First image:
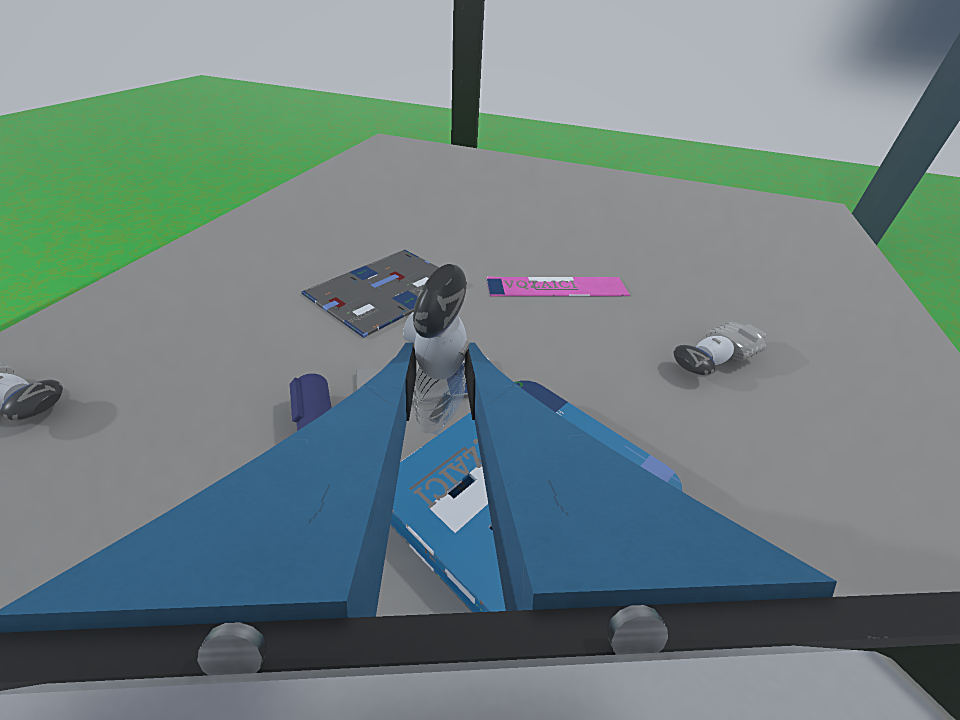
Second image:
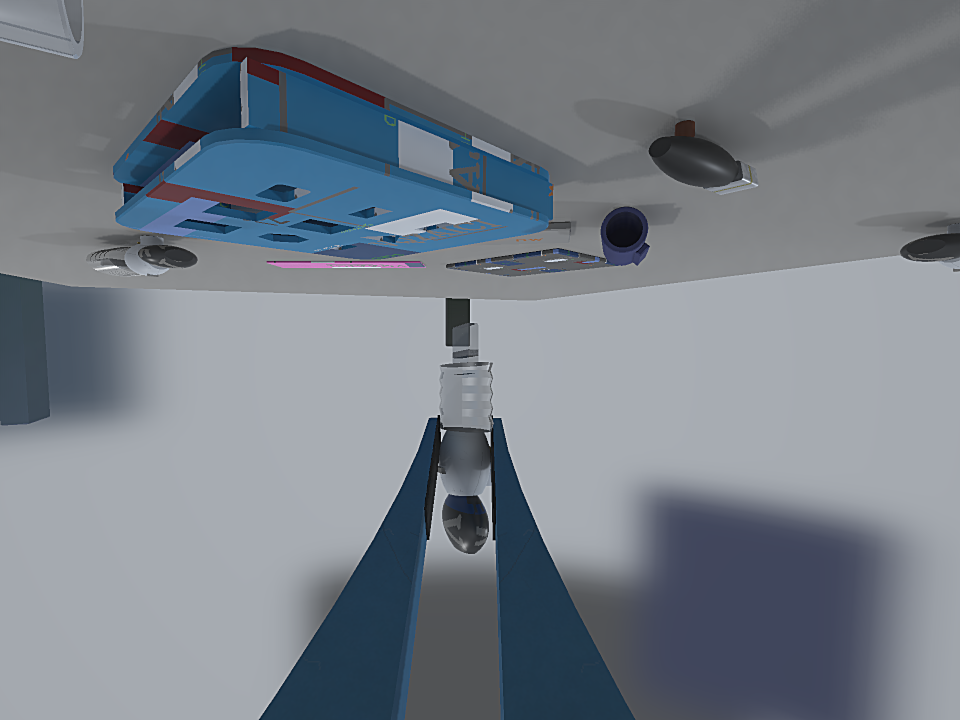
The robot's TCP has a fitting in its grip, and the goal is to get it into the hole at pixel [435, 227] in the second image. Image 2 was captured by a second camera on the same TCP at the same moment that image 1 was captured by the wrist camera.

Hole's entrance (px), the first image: (461, 485)
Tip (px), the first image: (441, 422)
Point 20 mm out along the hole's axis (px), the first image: (463, 455)
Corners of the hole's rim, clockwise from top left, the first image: (446, 491), (469, 472), (477, 479), (453, 498)
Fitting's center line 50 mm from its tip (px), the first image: (440, 331)
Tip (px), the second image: (465, 325)
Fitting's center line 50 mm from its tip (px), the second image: (464, 480)
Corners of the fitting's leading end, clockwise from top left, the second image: (453, 327), (468, 322), (477, 323), (461, 328)
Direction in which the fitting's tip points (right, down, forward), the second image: [0.00, -1.00, 0.07]
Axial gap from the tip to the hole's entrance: 29.7 mm
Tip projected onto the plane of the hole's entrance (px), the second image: (465, 233)
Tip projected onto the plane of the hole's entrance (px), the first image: (440, 468)
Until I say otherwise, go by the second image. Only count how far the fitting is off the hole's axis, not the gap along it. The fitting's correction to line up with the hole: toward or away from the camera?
Toward
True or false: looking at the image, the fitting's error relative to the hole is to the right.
True
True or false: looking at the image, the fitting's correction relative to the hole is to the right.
False
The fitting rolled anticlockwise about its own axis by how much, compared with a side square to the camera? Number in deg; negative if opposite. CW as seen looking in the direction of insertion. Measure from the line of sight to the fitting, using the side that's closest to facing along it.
-25
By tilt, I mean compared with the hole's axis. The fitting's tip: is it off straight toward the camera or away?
Away, by 8°.
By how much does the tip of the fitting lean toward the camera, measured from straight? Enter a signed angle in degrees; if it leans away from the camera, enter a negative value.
-8°
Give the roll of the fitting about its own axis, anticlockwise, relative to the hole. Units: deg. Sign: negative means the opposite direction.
20
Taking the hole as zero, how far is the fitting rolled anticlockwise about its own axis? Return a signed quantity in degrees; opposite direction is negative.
20
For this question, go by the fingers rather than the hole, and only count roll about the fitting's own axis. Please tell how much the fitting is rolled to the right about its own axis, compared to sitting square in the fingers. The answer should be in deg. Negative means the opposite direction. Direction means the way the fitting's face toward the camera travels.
27
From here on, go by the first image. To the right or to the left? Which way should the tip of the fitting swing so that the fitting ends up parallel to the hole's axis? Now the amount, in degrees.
0°
